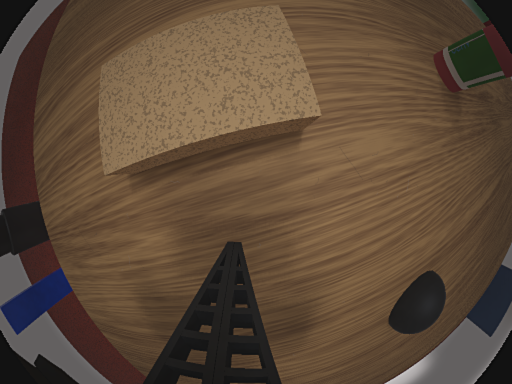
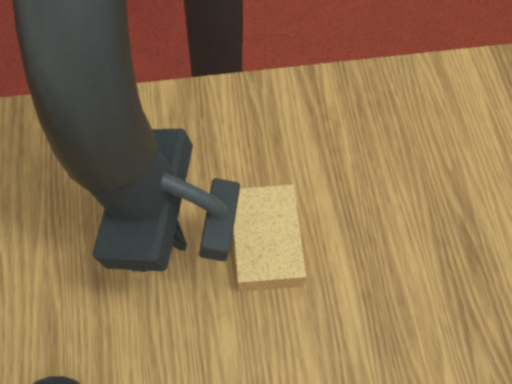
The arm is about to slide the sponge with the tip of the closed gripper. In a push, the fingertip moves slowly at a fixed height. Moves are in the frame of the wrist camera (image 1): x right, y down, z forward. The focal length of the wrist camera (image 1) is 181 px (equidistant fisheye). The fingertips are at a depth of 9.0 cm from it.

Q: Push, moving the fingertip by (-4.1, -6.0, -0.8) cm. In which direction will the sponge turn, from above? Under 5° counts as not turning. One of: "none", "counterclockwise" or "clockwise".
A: clockwise

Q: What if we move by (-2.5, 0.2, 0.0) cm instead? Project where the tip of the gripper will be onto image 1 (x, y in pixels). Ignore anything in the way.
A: (189, 248)

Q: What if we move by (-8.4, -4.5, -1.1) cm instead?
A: (98, 164)

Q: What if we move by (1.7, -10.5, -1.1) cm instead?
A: (266, 53)

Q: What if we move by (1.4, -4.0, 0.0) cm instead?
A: (262, 168)

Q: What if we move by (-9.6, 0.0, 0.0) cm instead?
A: (101, 233)
